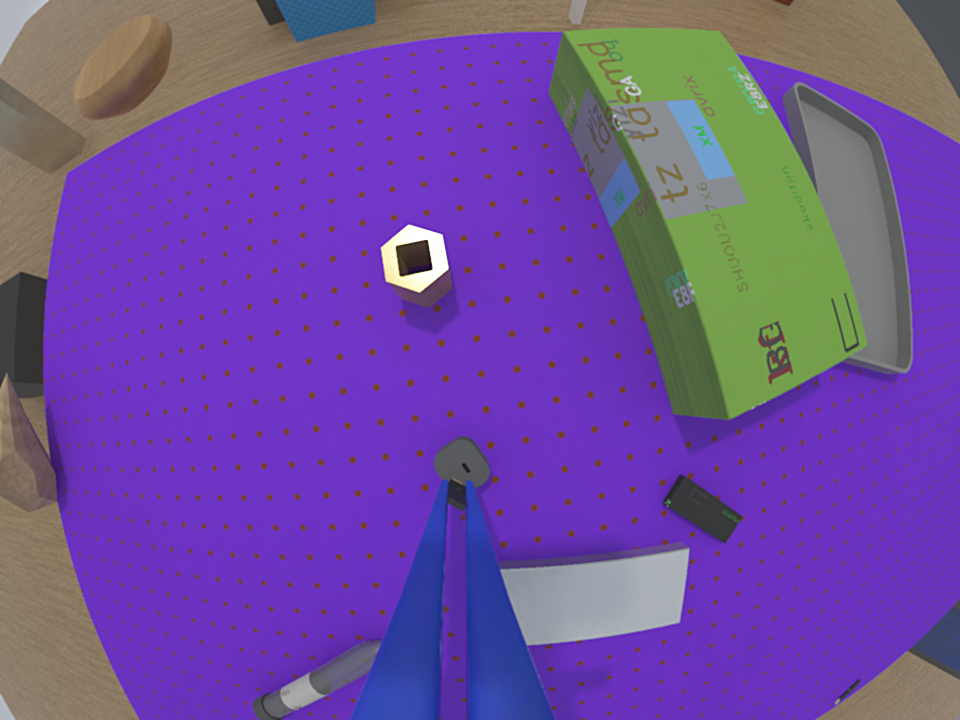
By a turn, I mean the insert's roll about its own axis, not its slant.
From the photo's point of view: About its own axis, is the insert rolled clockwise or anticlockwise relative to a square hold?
Clockwise
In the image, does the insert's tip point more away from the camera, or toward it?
Away
